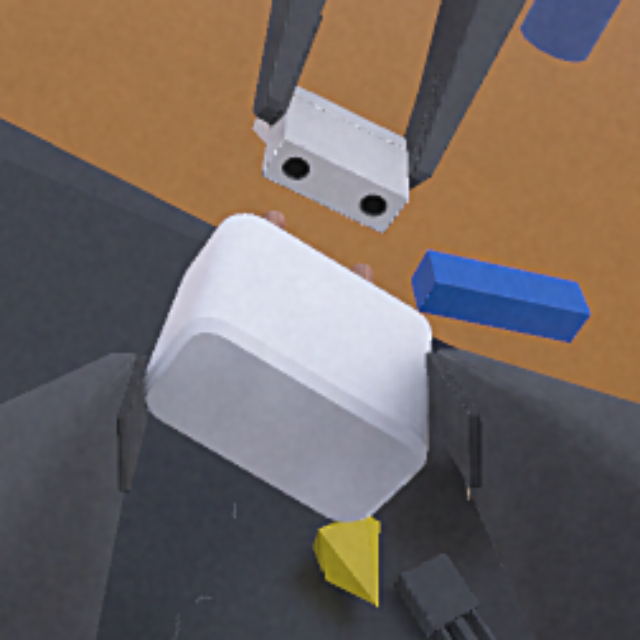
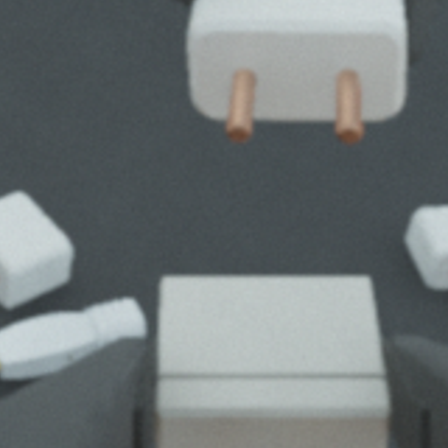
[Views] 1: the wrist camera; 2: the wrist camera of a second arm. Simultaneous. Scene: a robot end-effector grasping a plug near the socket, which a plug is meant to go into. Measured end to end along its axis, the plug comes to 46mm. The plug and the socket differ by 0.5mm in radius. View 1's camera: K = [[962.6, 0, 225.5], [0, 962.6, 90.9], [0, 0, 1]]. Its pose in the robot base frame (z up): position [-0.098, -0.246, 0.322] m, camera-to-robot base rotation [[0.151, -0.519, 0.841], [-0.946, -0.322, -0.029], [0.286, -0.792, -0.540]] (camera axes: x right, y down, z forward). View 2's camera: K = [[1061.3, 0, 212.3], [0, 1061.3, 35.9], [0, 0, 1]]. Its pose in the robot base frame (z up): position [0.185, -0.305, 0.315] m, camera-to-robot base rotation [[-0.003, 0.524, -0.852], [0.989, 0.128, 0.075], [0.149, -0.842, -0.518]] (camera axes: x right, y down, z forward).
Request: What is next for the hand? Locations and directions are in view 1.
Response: Swing the plug's back end 4 degrees right and 3 degrees to the far side, pivoting on its leading end. Roll it 3 degrees counterclockwise, as seen from its back end. Move the plug 2.4 mm right and 9.0 mm to the far side. Then guide it straight in.
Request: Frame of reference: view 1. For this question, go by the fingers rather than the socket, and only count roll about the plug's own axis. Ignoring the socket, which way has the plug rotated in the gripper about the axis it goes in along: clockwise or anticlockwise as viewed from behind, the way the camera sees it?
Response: clockwise
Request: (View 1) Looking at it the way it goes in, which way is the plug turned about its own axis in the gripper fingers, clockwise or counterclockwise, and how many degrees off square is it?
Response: 30° clockwise
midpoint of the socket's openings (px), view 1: (334, 187)
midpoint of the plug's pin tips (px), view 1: (318, 245)
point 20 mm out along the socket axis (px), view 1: (330, 246)
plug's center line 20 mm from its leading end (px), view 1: (303, 315)
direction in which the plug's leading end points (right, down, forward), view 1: [0.21, -0.44, 0.87]
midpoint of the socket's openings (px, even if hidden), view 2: (264, 302)
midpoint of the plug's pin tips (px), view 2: (293, 135)
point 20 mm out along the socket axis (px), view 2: (259, 211)
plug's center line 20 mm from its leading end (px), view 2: (296, 66)
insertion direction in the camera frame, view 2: [0.00, 0.55, -0.84]
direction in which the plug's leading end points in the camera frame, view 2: [-0.09, 0.56, -0.82]
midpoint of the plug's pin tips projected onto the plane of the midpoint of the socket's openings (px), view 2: (307, 268)
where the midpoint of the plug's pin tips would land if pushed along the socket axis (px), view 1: (326, 151)
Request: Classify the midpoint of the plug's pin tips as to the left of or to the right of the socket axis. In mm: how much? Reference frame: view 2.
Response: right, 6.6 mm
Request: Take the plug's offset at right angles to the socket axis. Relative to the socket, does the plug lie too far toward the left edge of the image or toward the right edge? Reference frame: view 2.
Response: It lies too far toward the right edge.
